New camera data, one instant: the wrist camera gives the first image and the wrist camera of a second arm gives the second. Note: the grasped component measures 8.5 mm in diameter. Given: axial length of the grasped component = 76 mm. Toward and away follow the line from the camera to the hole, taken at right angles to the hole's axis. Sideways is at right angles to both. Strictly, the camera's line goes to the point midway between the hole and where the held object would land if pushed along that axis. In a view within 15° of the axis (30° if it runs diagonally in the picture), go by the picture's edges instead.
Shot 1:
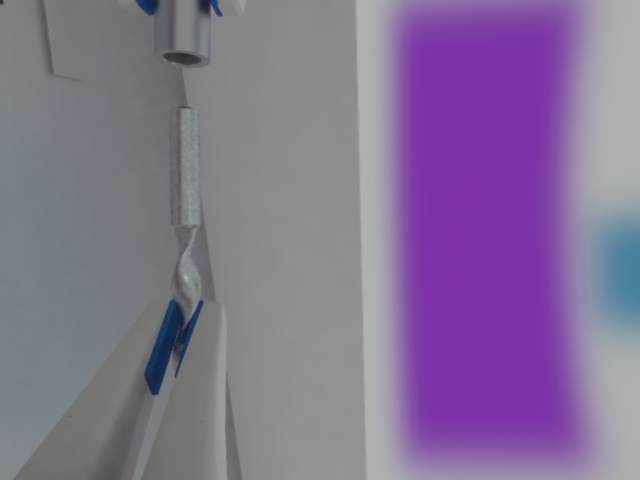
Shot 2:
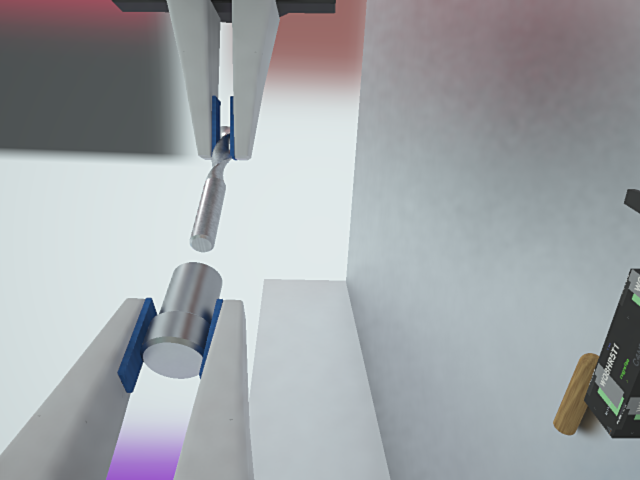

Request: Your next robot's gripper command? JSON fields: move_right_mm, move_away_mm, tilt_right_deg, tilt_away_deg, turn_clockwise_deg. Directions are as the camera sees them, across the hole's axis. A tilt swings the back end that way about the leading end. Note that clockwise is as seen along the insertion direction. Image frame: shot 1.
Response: {"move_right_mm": -0.9, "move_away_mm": 2.1, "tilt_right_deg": -1, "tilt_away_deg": 2, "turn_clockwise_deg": 0}
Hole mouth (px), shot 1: (182, 59)
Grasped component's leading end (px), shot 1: (184, 109)
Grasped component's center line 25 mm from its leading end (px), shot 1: (185, 196)
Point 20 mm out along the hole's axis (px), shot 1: (180, 128)
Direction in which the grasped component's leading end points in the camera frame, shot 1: [-0.01, -1.00, -0.01]
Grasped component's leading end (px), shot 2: (201, 245)
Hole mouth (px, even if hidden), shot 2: (197, 280)
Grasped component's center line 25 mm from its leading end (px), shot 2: (212, 199)
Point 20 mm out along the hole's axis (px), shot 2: (209, 238)
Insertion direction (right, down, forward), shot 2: [-0.02, 0.66, -0.75]
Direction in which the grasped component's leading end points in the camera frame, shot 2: [0.02, 0.68, -0.73]
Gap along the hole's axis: 14.7 mm
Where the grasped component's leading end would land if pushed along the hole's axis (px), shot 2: (192, 276)
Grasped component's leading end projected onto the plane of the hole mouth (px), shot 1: (185, 57)
